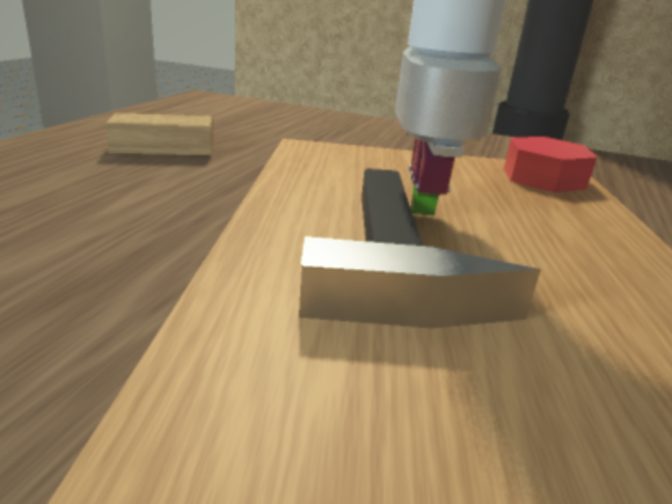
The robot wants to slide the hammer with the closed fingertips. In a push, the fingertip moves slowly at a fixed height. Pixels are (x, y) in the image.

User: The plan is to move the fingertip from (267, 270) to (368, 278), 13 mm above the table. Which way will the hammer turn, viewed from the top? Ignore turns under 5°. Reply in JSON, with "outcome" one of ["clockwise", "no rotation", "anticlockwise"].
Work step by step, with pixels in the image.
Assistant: In the image, it goes mostly right.
The center of mass is at (393, 277).
The push's line passes through the center of mass.
Pushing right, through the center of mass, slides it with almost no turn.
Answer: {"outcome": "no rotation"}
